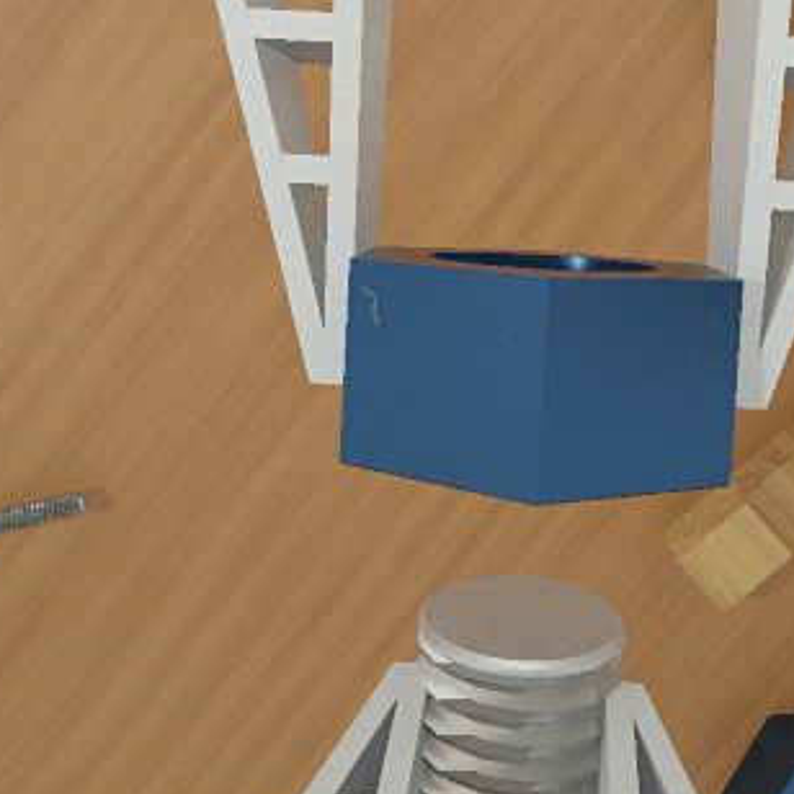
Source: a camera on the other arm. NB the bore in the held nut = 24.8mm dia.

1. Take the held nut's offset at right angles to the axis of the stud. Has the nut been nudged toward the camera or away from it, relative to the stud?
Toward it

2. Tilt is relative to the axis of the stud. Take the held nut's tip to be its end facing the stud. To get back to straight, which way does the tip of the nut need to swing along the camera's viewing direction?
Away from the camera

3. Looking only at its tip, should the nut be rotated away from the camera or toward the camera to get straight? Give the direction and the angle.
Away from the camera, 4°
